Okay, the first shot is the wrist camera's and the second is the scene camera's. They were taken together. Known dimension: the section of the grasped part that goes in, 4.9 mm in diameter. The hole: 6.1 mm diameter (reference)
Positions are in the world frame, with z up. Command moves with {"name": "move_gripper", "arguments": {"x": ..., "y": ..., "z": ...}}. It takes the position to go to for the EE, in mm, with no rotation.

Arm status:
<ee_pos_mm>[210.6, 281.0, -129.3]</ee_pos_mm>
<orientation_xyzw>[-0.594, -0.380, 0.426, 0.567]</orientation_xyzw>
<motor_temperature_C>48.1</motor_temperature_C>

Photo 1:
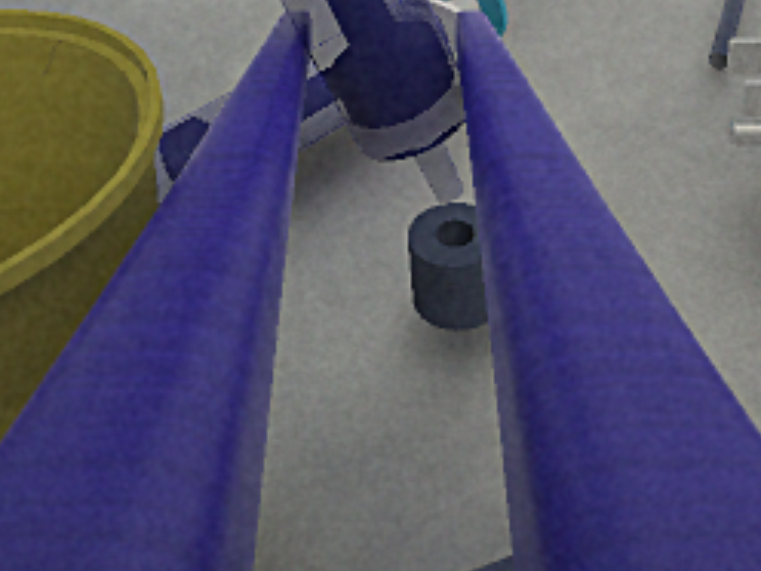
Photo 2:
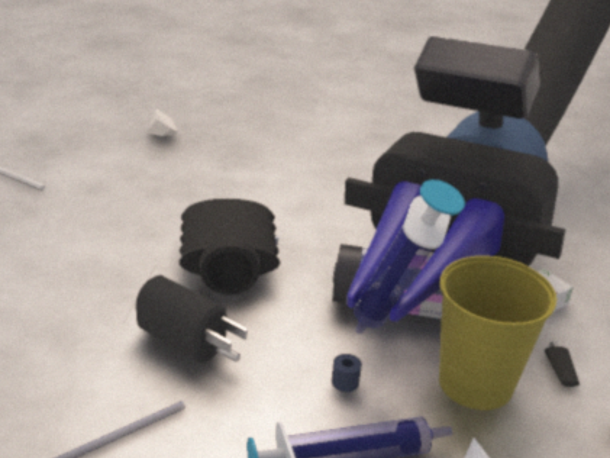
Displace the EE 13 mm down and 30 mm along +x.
{"name": "move_gripper", "arguments": {"x": 240.6, "y": 281.0, "z": -142.3}}

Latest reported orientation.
[-0.594, -0.380, 0.426, 0.567]

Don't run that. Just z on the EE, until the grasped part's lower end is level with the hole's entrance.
{"name": "move_gripper", "arguments": {"x": 210.6, "y": 281.0, "z": -144.1}}
